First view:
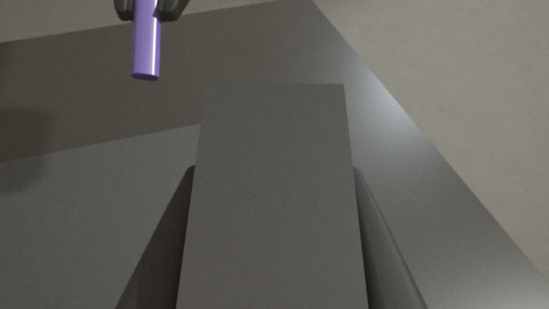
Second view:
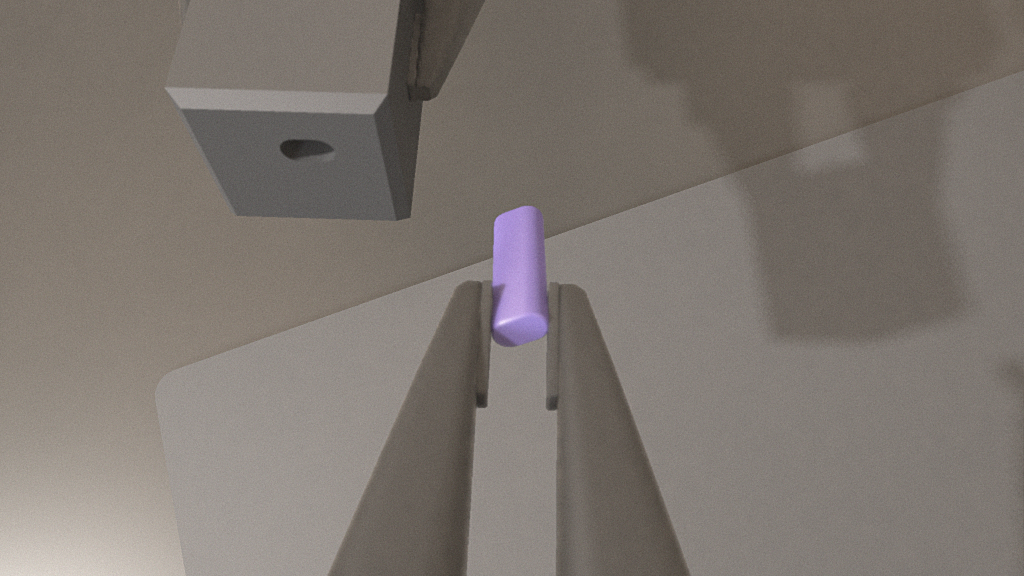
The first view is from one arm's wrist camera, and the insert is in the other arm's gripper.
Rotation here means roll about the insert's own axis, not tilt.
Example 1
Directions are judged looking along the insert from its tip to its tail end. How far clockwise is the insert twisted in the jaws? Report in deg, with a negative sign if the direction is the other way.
+24
